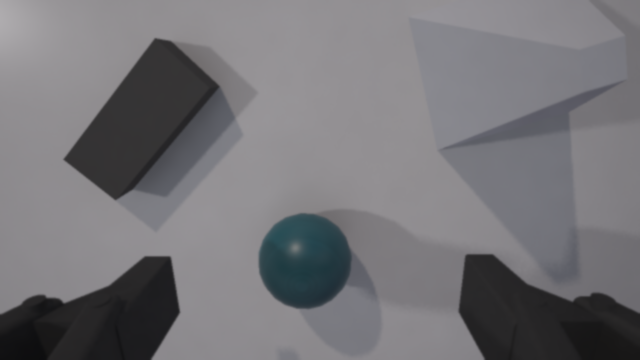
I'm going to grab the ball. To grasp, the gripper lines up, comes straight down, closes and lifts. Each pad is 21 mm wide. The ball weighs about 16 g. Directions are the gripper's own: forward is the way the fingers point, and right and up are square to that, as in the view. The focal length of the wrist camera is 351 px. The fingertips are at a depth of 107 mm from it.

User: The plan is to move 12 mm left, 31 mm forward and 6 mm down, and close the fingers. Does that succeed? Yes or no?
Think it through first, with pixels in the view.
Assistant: Open fingertips: (179, 252) and (400, 251)
Their height above the table: 18 mm
Way in: clear.
The fingers overlap it by 18 mm from their tips.
Width at the pads: 36 mm
Once gripped, the pads press on it head-on.
Weight: about 16 g
Center of mass: (305, 259), 4 mm horizontally from the middle of where it's gripped
The pads can hold that.
Answer: Yes
